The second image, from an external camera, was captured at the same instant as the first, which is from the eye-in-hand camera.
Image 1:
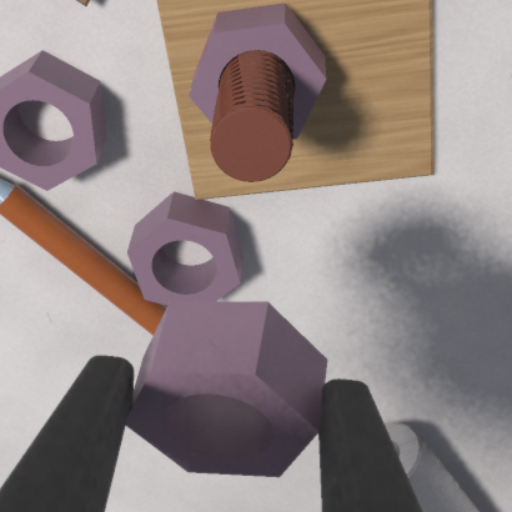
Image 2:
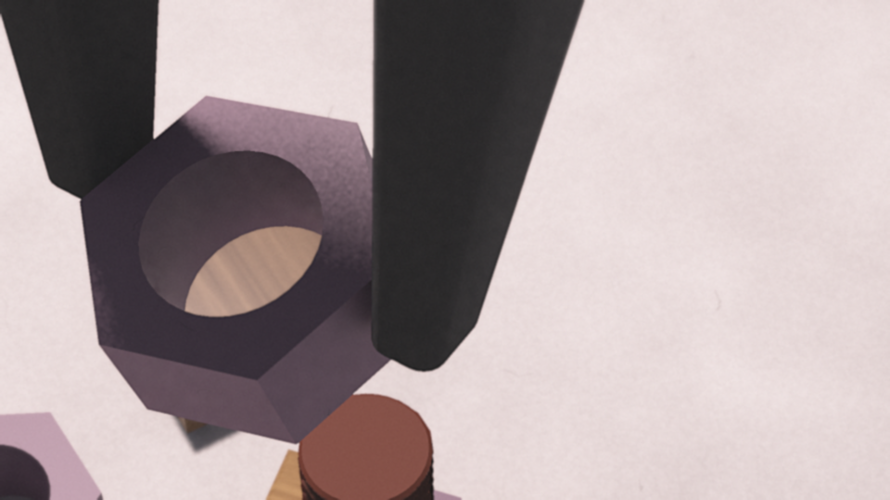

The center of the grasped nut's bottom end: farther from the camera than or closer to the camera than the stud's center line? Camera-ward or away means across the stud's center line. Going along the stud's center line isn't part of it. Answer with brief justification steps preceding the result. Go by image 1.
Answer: Image 1: leading end at (233, 356), stud at (250, 146)
Image 2: leading end at (270, 304), stud at (365, 447)
Let g be the gap along the axis, d the offset away from image 1's camera, and s the offset to the right in image 1
s ≈ 0.4 mm
In image 1 it looks 32.3 mm out along the axis: 0.44 g + 0.9 d = 32.3
In image 2 it looks 13.7 mm out along the axis: 0.52 g - 0.69 d - 0.5 s = 13.7
Solving: g = 45.1 mm, d = 13.8 mm
Final answer: farther

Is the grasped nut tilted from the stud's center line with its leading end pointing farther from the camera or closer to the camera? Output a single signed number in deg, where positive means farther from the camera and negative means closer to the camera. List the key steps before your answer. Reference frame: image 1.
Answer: If it were straight, the grasped nut would be seen about 40° from end-on
It's seen about 52° from end-on
Its tail end leans 52 - 40 = 12° farther from the camera, so its leading end points closer to the camera
Final answer: -12

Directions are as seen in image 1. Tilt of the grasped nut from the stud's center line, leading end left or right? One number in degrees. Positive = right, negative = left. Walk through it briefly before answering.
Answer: Leading end at (233, 356)
10 mm back along its center line: (222, 408)
If it were straight, that would be at (229, 399)
The difference has a component of 5.7 px left
At about 6.74 px/mm, that's 5.7 / 6.74 = 0.8 mm
Its tail end leans asin(0.8 / 10) = 5° that way, so its leading end points right
Final answer: 5

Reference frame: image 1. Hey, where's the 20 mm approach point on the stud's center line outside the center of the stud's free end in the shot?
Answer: (245, 199)

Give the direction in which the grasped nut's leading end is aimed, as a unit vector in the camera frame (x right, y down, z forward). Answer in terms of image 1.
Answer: [0.18, -0.75, 0.64]

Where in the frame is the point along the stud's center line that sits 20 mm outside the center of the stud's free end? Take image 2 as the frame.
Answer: (358, 348)

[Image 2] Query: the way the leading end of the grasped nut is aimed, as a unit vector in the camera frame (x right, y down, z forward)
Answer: [0.18, 0.48, 0.86]

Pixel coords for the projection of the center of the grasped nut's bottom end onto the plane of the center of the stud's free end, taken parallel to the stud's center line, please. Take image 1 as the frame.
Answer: (246, 211)

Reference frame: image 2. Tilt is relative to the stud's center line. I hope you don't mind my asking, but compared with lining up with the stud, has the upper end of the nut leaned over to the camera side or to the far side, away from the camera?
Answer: Camera side

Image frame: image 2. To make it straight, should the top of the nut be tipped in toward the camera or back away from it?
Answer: It should be tipped 7 degrees back away from the camera.

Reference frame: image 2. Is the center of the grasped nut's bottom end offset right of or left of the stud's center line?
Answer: left

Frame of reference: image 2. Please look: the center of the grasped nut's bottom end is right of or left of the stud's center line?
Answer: left
